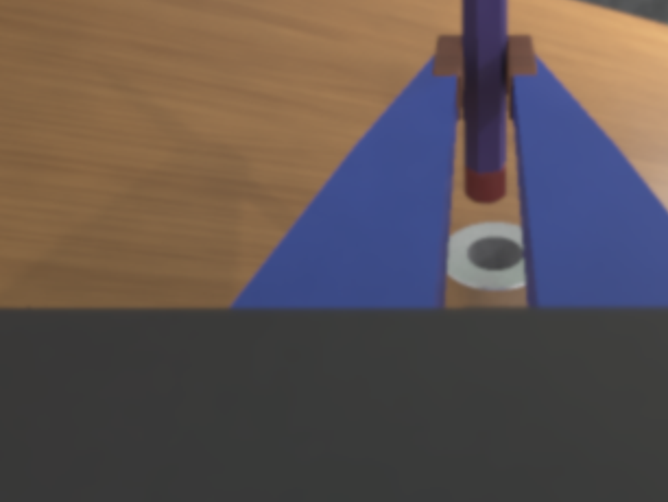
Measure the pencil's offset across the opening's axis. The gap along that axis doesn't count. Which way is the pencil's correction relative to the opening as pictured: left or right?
Right
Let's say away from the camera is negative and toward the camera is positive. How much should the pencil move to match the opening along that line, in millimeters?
+2.8 mm
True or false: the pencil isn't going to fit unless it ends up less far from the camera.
True
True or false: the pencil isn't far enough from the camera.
False
